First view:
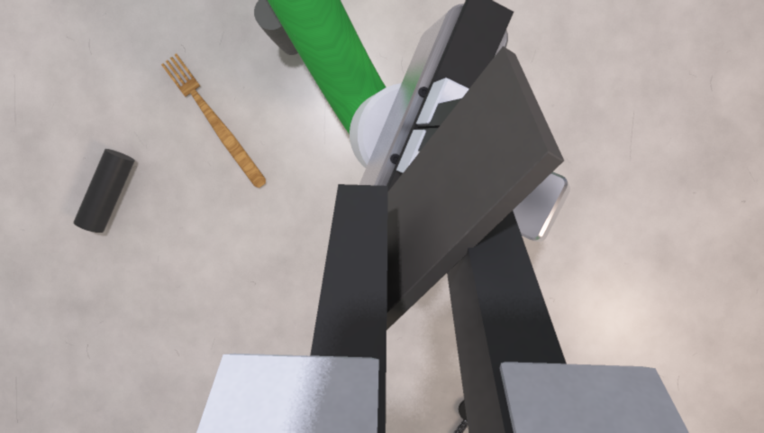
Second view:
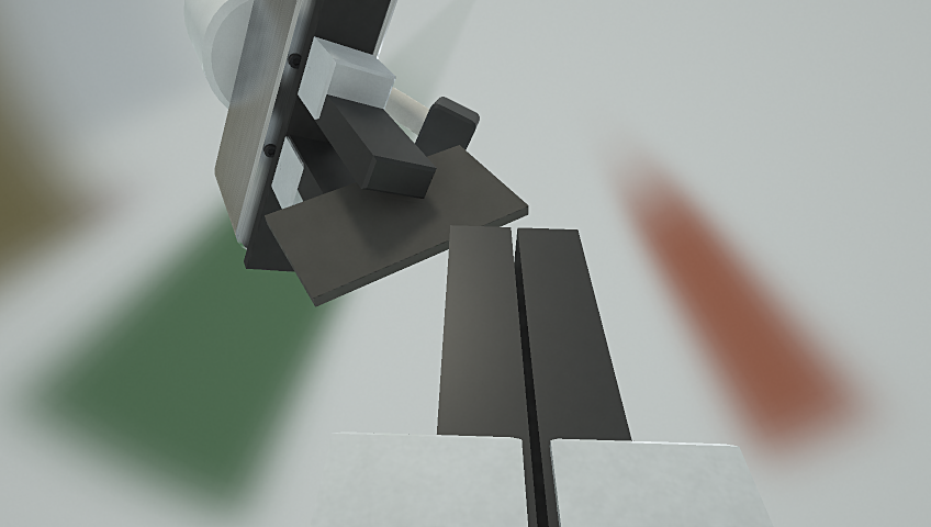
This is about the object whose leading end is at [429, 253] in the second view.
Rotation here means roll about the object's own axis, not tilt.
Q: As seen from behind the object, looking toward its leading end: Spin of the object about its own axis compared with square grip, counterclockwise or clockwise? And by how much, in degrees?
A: clockwise, 29.3°
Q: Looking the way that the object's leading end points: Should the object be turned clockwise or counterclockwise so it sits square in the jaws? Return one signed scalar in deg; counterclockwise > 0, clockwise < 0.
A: 29.3
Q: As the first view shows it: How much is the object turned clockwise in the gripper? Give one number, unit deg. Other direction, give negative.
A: 29.3
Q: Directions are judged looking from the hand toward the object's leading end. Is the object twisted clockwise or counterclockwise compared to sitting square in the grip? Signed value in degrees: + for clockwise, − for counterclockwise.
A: 29.3
